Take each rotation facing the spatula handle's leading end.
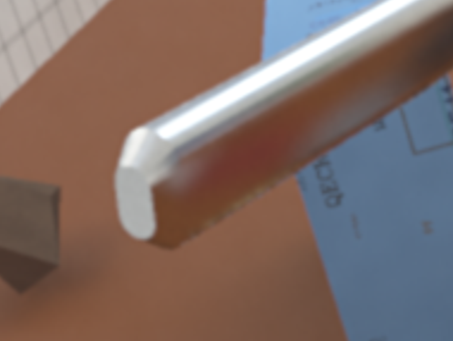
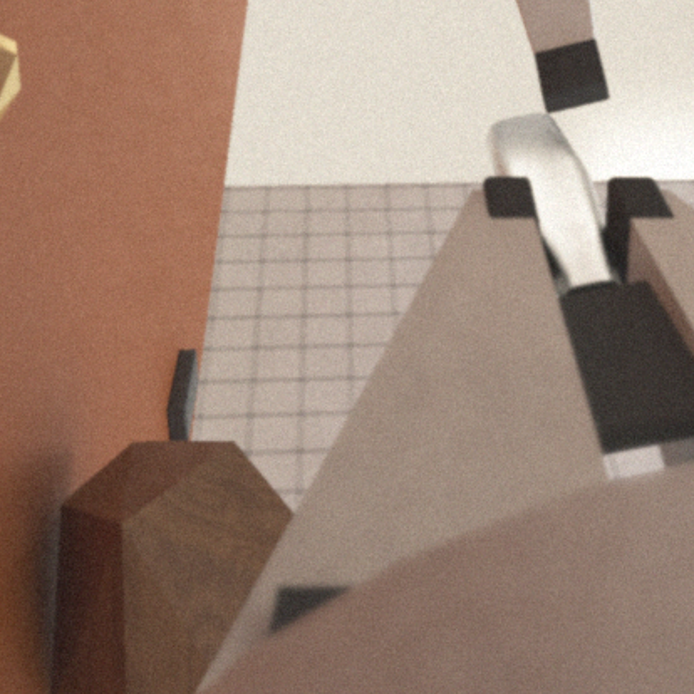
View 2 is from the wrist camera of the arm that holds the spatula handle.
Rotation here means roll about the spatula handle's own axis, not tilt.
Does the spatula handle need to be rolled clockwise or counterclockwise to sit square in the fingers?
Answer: counterclockwise

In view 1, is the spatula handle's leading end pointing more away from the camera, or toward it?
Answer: toward
